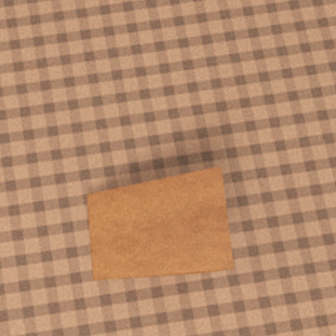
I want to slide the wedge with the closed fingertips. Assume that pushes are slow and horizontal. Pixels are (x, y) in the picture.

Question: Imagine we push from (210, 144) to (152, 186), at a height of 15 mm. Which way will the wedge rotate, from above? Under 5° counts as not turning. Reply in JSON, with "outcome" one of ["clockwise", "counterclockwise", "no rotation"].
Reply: {"outcome": "counterclockwise"}
